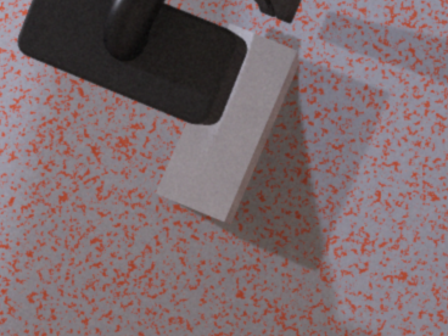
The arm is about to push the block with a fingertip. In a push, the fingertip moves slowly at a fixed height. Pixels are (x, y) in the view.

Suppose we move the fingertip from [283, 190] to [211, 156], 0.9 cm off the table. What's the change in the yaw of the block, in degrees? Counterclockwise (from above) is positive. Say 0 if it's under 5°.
-29

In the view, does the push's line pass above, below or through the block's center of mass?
Below it

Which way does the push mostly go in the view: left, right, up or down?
left
